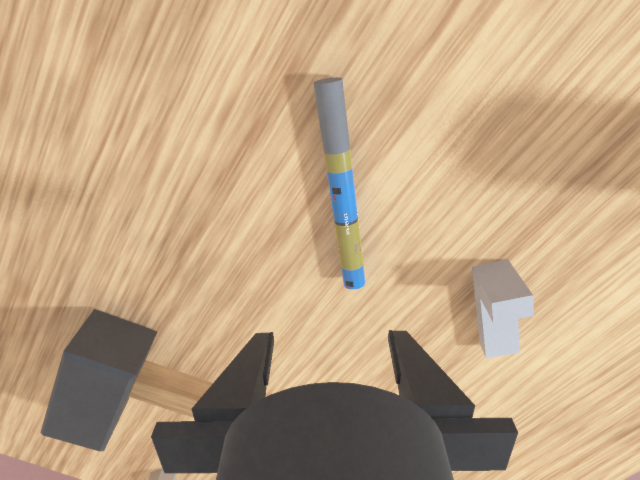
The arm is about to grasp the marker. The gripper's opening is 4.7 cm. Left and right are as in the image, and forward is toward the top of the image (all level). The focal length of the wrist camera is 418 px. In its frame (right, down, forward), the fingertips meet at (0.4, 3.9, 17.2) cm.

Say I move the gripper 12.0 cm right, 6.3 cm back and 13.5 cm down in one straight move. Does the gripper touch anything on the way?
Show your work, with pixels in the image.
Path of the gripper's tip: (330, 335) to (483, 274)
Height above the table: 12.5 cm to -1.1 cm
After 13.0 cm, a finger hits the stepped block at (507, 300).
Answer: Yes.

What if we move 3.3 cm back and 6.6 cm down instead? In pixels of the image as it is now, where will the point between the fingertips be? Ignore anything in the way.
(328, 298)

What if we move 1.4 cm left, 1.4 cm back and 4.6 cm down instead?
(301, 293)

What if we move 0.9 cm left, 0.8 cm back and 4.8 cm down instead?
(312, 283)

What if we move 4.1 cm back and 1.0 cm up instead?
(329, 421)
